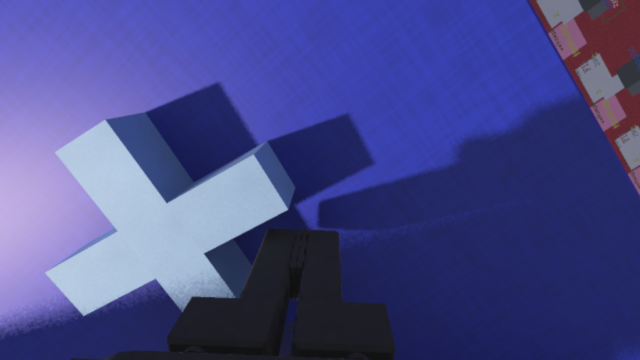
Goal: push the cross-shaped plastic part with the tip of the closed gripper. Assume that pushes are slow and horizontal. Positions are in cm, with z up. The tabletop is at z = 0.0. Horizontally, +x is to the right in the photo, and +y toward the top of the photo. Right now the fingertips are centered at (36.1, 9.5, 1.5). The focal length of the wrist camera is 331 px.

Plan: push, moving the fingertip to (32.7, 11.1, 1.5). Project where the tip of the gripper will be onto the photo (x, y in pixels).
(219, 208)

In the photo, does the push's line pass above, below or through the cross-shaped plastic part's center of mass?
Above it

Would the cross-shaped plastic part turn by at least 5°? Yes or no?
Yes
